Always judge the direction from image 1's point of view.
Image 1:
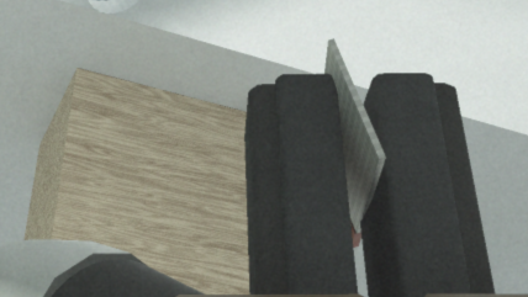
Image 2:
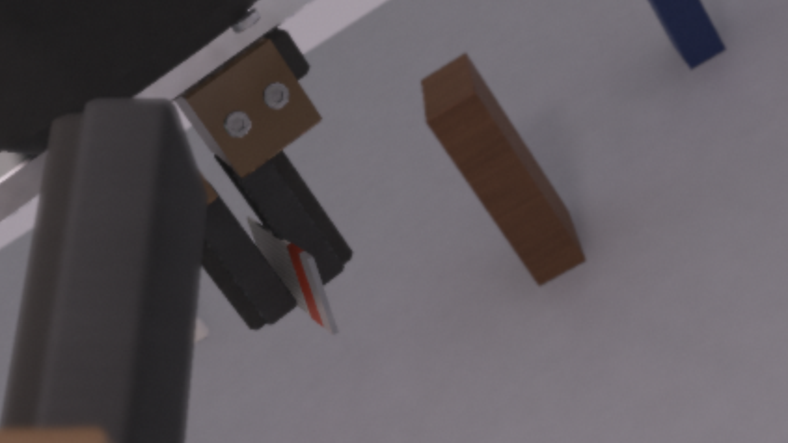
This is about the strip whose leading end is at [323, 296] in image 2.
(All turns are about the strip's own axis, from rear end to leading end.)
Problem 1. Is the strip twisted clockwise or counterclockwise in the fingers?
counterclockwise
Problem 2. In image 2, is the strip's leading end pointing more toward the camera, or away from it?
toward
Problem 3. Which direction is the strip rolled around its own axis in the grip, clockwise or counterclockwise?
counterclockwise
